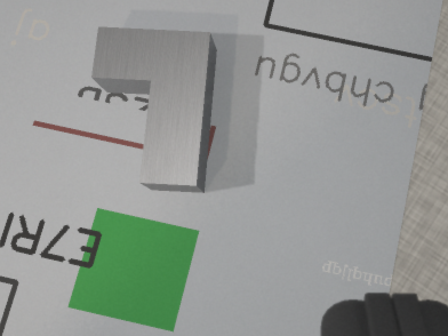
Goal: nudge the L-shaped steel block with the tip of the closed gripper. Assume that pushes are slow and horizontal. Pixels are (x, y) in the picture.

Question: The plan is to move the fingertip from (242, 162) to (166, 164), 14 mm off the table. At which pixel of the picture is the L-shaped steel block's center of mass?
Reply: (166, 98)

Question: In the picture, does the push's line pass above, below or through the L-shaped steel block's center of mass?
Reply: Below it

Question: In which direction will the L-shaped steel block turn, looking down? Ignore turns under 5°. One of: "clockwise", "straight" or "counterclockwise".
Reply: clockwise
